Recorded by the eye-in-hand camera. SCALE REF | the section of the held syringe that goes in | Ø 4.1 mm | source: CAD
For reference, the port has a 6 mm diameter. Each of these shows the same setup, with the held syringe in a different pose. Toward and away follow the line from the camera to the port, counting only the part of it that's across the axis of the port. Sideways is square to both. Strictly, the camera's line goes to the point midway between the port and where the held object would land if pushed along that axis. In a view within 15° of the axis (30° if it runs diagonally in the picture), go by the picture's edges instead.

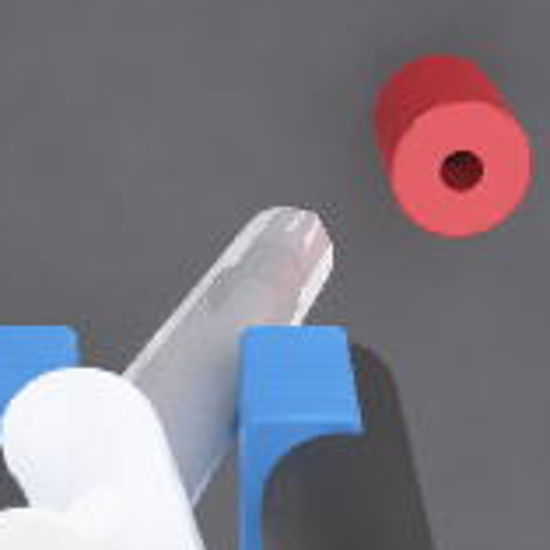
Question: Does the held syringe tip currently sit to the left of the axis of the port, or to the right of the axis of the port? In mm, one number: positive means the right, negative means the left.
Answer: -22

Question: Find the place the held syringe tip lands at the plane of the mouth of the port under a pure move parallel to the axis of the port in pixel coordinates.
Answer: (308, 220)

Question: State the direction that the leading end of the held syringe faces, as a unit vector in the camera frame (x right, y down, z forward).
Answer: [0.24, -0.40, 0.89]

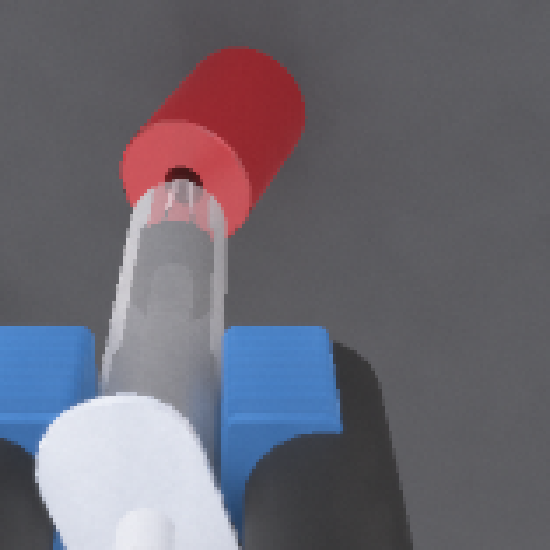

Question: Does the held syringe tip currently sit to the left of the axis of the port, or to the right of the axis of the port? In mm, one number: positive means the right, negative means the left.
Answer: 0

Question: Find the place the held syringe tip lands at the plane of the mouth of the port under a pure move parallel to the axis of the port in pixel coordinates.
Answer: (184, 187)

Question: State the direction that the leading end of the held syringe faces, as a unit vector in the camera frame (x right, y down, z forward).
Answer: [0.00, -0.47, 0.88]

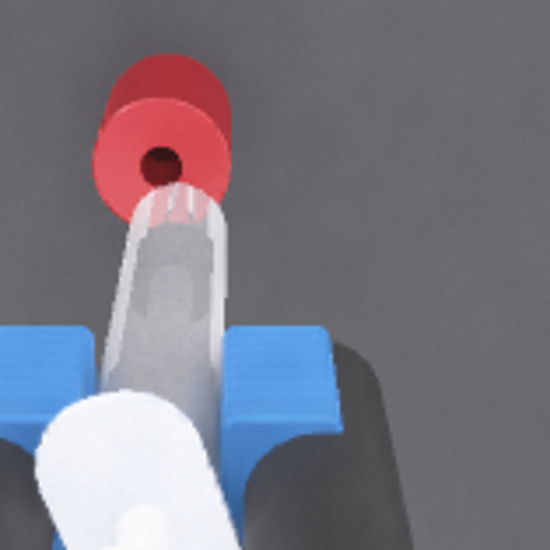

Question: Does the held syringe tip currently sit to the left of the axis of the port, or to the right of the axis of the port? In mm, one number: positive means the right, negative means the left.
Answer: 3

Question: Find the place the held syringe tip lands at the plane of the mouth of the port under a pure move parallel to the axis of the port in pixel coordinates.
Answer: (182, 189)

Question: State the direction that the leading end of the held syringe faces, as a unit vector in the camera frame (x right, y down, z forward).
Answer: [0.00, -0.46, 0.89]

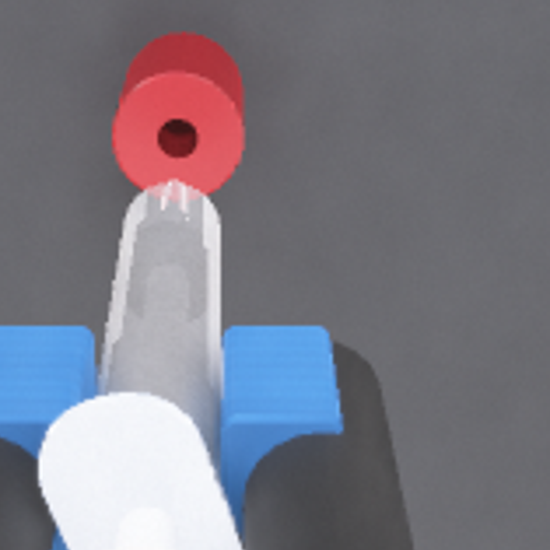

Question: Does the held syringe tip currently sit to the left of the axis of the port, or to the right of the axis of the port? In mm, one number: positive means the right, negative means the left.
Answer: 1

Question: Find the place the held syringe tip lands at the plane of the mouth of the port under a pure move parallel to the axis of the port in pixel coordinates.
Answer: (178, 163)

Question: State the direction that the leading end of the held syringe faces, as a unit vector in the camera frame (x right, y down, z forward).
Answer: [-0.01, -0.46, 0.89]

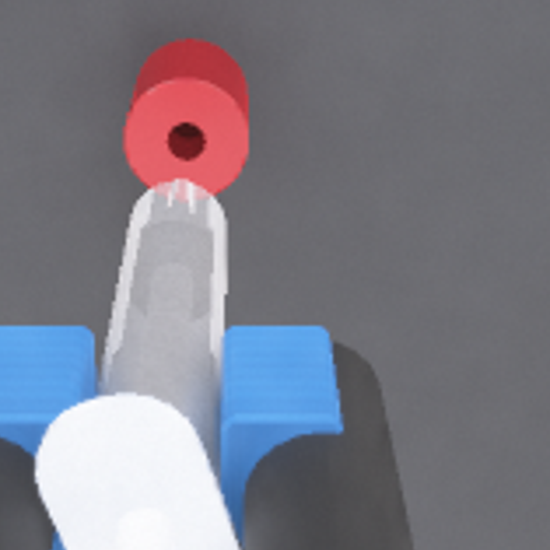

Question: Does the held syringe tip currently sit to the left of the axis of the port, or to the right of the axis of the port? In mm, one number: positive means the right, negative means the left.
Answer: 0

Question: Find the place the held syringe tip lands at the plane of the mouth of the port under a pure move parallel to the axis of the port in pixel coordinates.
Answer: (187, 141)

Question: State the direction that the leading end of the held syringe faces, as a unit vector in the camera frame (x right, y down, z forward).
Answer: [0.00, -0.47, 0.88]

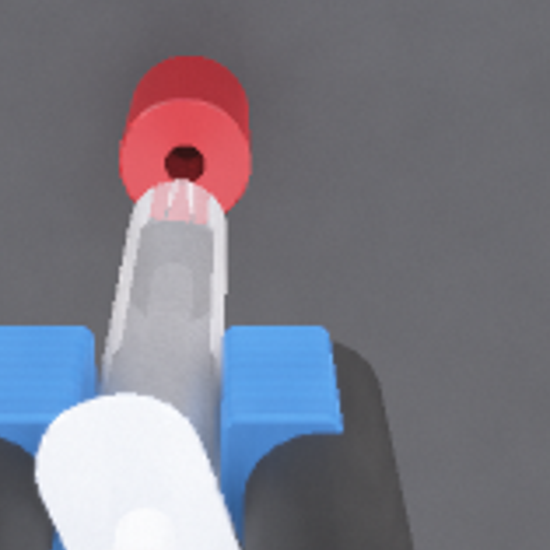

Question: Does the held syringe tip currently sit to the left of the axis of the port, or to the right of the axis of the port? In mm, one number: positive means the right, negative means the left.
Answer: 0

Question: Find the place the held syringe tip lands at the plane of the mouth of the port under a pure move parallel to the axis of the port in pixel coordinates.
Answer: (184, 164)

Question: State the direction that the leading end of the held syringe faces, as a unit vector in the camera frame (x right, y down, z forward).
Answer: [0.00, -0.47, 0.88]

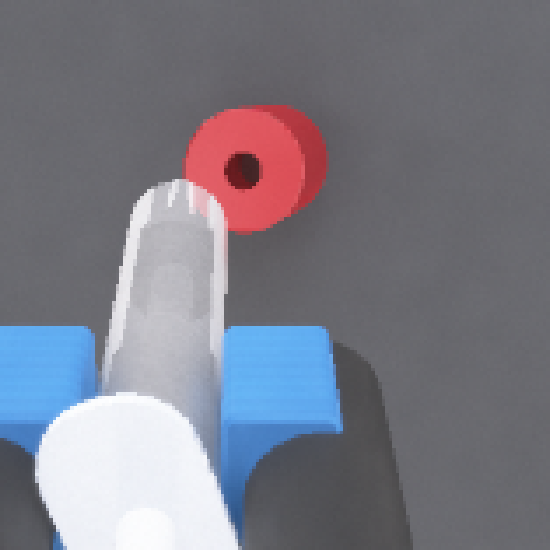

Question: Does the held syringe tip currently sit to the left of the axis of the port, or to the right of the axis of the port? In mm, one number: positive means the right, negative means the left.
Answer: -3

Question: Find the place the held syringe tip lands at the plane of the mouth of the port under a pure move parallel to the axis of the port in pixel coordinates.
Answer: (221, 176)

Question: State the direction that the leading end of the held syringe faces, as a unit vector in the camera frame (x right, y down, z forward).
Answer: [0.00, -0.47, 0.88]
